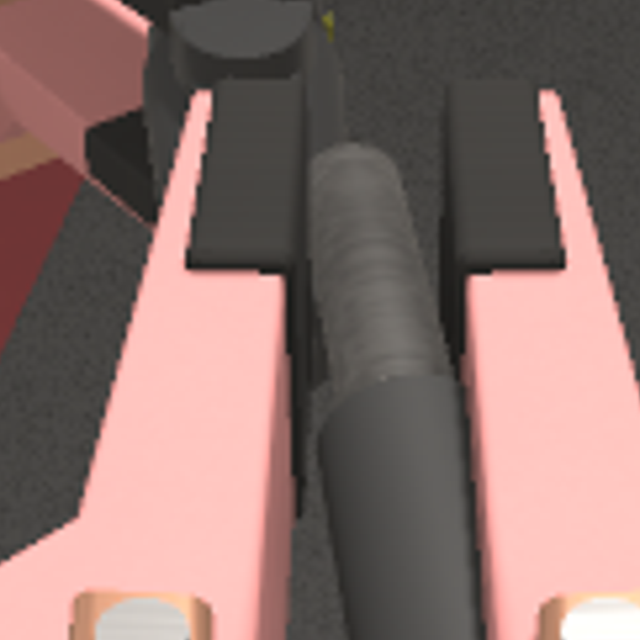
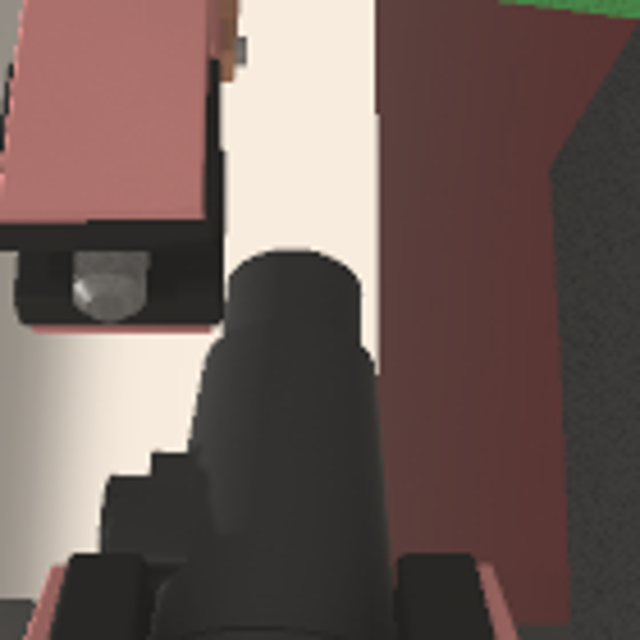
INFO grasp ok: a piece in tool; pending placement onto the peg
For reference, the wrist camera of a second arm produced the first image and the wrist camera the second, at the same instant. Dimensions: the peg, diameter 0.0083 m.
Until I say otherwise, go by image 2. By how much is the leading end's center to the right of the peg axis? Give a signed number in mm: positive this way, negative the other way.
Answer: 20
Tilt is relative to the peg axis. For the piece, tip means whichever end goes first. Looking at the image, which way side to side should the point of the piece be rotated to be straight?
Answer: Left
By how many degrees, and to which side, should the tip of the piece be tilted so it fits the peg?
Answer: 3° to the left
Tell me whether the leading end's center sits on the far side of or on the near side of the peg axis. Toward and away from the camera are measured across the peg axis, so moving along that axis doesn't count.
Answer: near side
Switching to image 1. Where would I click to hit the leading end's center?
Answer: [268, 349]
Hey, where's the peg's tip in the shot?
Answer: [346, 174]
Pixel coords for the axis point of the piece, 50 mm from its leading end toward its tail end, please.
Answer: [239, 56]
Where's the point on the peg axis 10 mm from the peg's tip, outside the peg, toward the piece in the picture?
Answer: [332, 112]
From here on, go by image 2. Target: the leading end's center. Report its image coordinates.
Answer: [294, 289]
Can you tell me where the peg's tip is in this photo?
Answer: [107, 308]
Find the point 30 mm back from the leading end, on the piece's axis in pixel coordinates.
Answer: [280, 541]
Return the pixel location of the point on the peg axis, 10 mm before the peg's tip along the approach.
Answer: [101, 381]
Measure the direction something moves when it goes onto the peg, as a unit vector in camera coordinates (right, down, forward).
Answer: [0.00, -0.80, 0.60]
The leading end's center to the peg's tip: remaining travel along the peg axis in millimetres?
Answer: 3 mm
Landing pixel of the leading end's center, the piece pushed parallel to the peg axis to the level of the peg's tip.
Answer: [293, 268]
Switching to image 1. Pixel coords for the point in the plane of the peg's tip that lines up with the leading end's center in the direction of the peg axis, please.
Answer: [271, 369]
